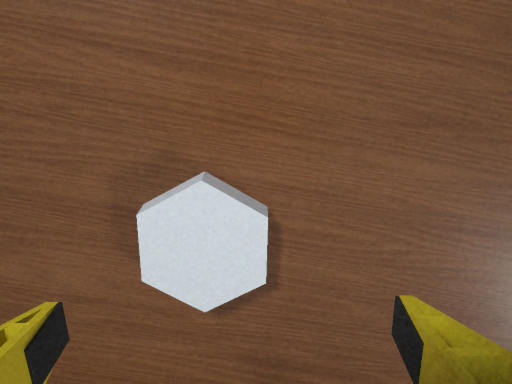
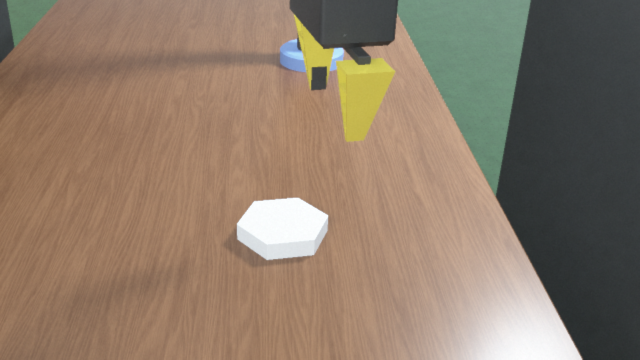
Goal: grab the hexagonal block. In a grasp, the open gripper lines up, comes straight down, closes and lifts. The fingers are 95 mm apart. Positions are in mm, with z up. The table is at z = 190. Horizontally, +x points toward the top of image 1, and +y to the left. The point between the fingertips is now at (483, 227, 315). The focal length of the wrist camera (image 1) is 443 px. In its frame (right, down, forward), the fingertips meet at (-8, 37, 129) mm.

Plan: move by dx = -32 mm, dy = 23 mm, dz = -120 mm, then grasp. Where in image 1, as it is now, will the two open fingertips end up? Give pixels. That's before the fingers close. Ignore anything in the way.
(119, 236) and (286, 233)

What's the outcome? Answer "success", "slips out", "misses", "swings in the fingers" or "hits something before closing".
success

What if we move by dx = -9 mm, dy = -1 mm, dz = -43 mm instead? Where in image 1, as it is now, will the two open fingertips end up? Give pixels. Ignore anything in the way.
(116, 272) and (360, 268)
